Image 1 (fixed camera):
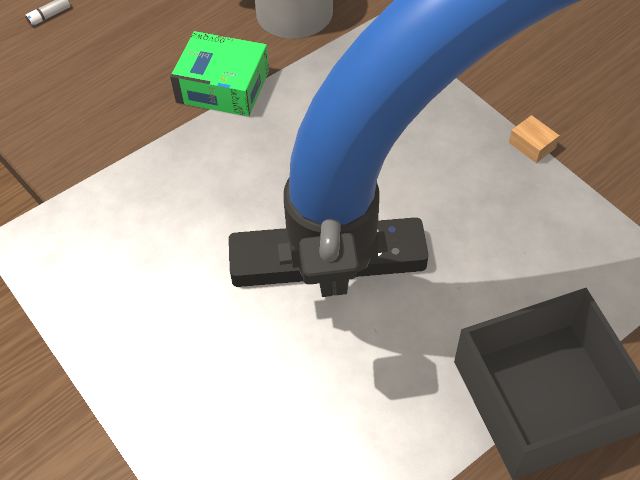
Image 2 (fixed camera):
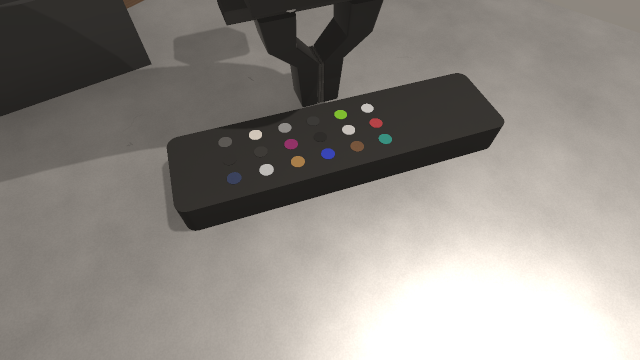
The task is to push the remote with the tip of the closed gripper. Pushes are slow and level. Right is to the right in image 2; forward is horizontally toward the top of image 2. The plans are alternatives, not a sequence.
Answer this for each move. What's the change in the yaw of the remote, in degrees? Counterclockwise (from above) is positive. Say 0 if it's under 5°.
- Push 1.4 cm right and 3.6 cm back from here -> 0
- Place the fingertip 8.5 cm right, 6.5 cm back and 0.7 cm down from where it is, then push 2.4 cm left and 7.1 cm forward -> 31
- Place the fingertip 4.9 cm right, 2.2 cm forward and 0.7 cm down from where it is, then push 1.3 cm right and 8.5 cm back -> -40
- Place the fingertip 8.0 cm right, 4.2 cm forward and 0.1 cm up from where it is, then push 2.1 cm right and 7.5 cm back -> -27
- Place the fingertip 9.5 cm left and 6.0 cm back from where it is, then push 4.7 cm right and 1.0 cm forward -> 0
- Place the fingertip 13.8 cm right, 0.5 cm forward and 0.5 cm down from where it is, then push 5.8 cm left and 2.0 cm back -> 0
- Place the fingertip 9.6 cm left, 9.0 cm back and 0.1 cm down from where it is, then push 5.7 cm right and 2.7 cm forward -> 0
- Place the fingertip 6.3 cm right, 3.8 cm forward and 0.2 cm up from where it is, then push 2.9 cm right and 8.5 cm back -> -33
